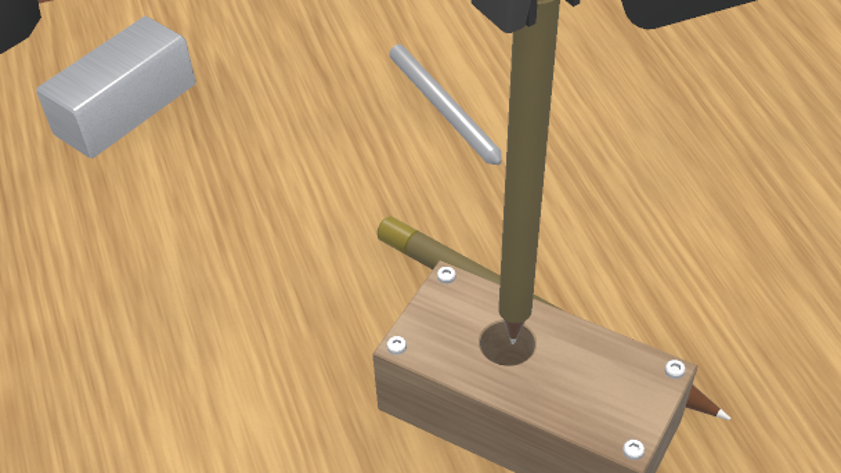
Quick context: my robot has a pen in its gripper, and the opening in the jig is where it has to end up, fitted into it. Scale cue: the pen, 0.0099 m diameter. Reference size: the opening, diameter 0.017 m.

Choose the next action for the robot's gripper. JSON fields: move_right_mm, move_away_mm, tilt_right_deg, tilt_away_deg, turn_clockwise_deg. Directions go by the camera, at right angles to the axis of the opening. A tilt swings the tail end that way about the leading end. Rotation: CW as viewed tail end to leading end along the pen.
{"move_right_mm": -1.6, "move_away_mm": 0.3, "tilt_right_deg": 0, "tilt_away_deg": 0, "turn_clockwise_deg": 0}
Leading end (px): (512, 343)
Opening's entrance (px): (507, 342)
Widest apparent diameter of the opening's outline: 55 px
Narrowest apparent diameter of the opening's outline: 44 px
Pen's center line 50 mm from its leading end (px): (520, 233)
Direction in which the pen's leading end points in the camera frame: [0.01, 0.59, 0.80]
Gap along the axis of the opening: 0.1 mm
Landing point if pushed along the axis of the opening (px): (512, 343)
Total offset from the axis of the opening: 1.6 mm
